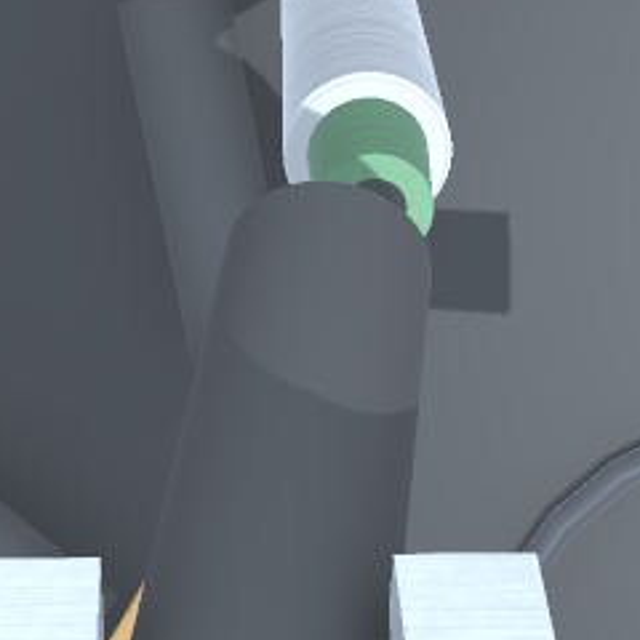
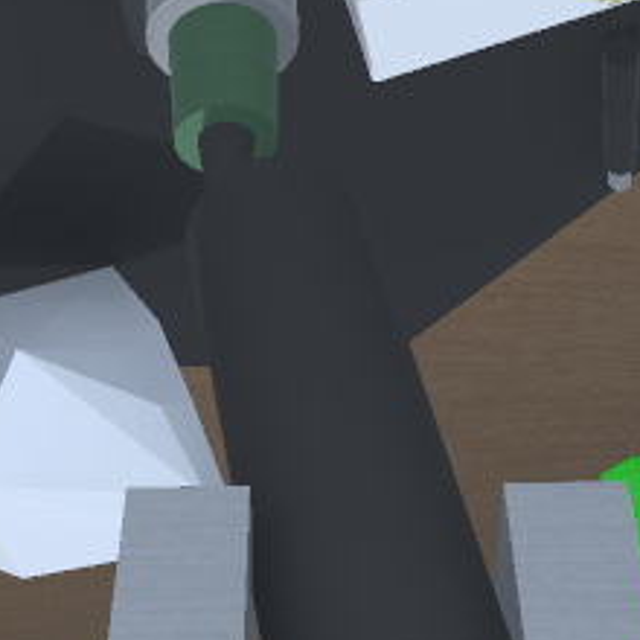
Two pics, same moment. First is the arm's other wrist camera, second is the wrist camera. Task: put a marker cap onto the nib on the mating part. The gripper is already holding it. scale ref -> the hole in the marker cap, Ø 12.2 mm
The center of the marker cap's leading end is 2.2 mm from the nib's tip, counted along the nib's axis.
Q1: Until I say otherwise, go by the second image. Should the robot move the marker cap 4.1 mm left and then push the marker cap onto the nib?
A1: Not yet. Swing the marker cap's back end 7 degrees left and 15 degrees away from the camera, pivoting on its leading end. Then make that move, and push it straight on.

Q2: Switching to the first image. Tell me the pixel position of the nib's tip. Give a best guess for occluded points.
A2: (379, 249)

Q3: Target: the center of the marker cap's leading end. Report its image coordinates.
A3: (327, 263)

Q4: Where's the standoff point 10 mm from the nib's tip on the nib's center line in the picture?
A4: (386, 302)

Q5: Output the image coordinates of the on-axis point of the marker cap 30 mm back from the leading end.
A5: (280, 544)

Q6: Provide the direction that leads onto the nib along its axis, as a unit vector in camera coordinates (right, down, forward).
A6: [0.05, -0.41, 0.91]

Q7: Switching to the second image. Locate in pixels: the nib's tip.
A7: (228, 212)

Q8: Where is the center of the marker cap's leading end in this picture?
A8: (274, 227)

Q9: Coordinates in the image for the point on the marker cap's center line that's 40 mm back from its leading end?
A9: (363, 563)

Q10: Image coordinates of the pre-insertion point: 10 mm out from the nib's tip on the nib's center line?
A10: (231, 302)

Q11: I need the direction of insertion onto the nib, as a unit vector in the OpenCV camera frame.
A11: [-0.06, -0.79, 0.61]

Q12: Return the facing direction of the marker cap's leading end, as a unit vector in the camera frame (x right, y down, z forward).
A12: [-0.18, -0.60, 0.78]

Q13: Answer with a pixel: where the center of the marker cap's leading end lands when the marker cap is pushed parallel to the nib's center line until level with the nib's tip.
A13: (273, 208)

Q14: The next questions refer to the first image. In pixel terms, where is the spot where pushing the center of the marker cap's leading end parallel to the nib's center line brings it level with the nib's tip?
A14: (327, 252)

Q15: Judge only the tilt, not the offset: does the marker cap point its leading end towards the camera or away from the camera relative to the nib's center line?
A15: Towards

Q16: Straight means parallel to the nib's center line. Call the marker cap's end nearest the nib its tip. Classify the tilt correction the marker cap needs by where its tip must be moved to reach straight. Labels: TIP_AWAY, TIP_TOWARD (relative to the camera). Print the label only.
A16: TIP_AWAY

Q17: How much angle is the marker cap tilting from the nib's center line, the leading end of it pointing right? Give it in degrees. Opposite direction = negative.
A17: 9

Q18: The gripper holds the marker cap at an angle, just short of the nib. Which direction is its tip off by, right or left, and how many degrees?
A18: Right, 9 degrees

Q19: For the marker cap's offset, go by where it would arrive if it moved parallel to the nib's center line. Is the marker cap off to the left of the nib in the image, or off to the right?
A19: It's off to the left.

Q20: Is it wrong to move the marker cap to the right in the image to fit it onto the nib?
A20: No
